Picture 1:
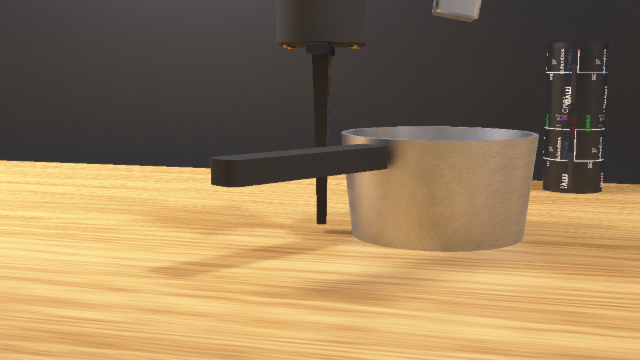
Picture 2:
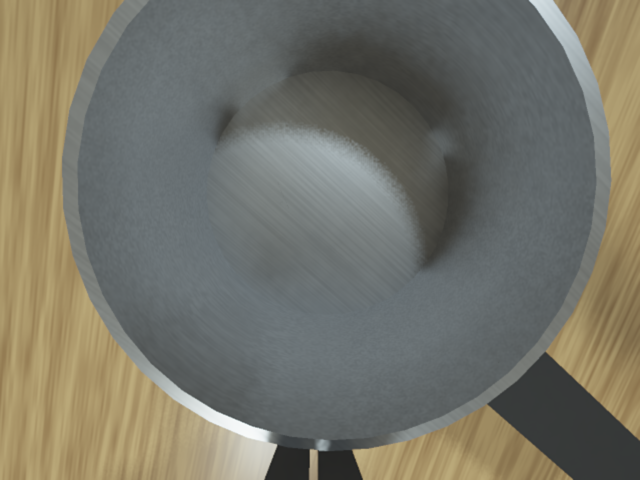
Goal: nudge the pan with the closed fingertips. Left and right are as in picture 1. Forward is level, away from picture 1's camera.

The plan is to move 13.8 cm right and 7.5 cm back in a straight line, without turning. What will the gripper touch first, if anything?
The pan
